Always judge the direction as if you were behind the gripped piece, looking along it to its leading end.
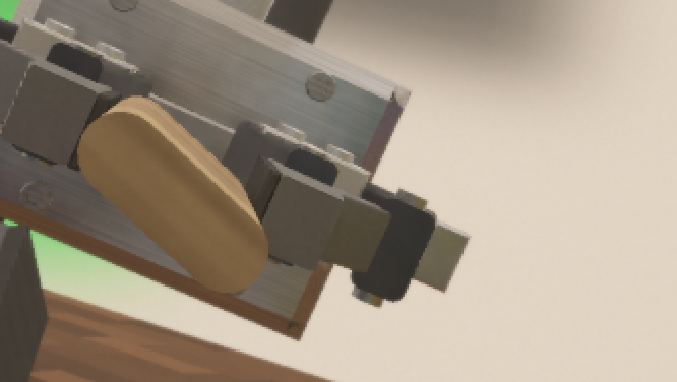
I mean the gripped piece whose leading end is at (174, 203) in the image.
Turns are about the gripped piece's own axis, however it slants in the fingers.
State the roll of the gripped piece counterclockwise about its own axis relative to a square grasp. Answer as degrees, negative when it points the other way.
20
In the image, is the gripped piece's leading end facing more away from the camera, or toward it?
toward
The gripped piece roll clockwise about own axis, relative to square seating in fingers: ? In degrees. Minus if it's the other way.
-20
